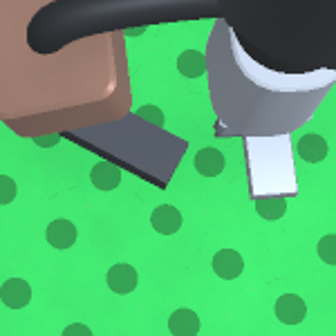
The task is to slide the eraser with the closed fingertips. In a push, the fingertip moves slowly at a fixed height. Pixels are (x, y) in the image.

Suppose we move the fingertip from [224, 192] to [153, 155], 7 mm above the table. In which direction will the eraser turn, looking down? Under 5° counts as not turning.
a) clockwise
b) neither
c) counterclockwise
b
